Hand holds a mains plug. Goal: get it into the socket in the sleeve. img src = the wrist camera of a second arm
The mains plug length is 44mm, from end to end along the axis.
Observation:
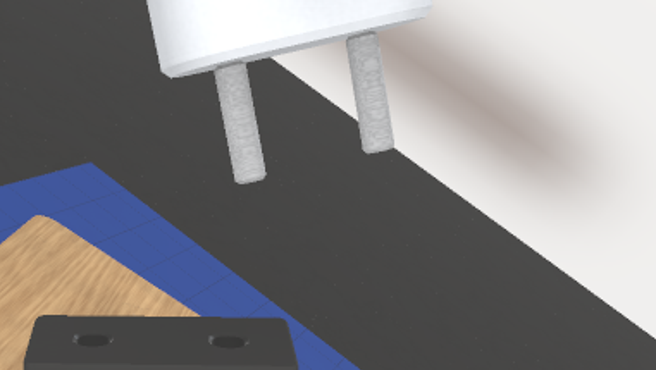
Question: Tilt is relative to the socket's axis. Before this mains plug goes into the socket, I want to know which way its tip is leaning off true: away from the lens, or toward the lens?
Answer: Toward the lens
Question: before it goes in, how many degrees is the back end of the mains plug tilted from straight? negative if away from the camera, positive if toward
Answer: -11°
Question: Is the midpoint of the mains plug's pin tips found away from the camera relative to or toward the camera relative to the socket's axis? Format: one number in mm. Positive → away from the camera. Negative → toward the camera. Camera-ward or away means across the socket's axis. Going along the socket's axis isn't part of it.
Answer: 13.9
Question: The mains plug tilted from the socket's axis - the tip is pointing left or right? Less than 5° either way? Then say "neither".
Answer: Right
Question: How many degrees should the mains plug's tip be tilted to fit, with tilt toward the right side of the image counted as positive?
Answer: -14°
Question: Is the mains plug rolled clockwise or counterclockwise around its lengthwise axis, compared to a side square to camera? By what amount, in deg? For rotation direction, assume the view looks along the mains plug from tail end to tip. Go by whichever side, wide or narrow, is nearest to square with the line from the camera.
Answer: Counterclockwise, 18°
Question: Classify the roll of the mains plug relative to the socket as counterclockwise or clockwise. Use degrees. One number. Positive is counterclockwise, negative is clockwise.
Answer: 12
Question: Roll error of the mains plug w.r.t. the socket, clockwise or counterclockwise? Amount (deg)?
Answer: Counterclockwise, 12°
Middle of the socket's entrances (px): (160, 339)
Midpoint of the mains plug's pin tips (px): (315, 166)
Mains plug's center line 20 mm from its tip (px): (290, 18)
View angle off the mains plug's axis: 86°
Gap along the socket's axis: 21.4 mm
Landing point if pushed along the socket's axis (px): (304, 308)
